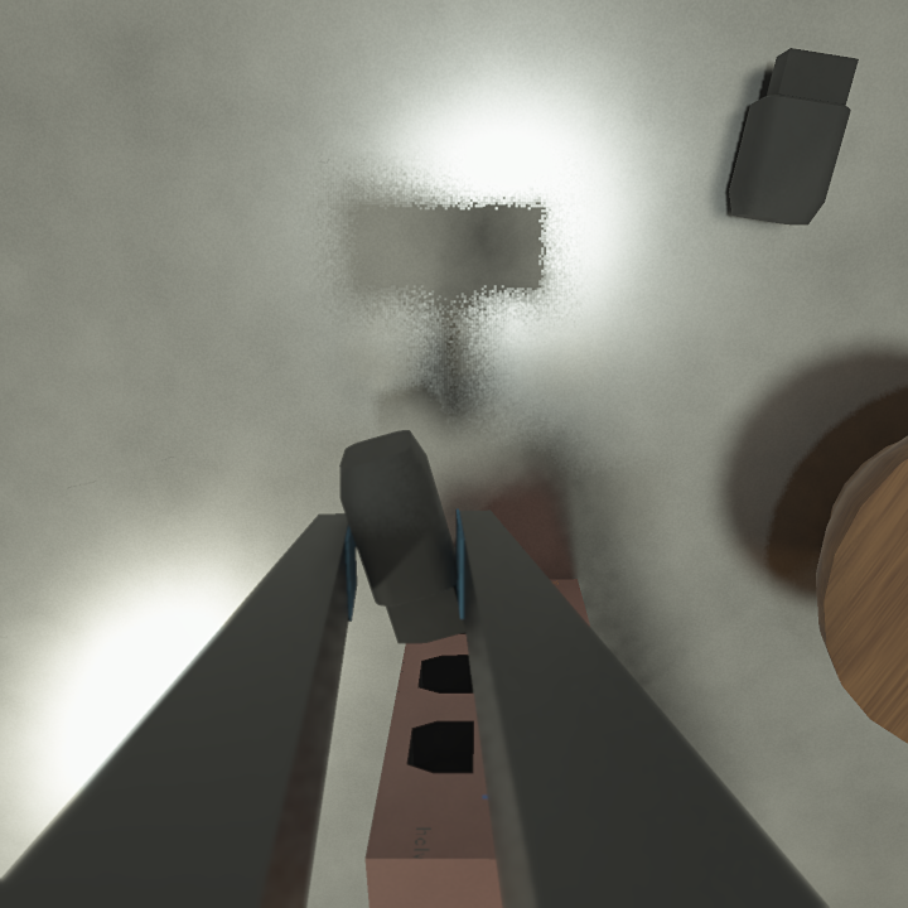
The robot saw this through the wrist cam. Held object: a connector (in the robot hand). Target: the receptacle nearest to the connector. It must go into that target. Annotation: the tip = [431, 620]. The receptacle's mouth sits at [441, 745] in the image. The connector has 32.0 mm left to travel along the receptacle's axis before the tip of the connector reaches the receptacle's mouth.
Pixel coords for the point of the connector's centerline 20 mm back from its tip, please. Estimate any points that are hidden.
[404, 536]

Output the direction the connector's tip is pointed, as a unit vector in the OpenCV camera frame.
[0.26, 0.92, 0.28]

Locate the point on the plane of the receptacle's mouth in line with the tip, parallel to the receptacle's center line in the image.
[437, 748]

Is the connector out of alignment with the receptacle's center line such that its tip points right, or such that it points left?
Right

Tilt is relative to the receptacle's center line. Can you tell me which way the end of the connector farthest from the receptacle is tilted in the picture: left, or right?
Left

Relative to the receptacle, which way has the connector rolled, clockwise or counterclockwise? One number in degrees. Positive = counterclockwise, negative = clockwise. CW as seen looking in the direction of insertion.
6

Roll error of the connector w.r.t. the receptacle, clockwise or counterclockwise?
Counterclockwise

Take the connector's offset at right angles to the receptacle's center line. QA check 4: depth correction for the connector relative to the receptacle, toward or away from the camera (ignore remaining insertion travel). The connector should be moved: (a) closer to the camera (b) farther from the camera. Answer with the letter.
b
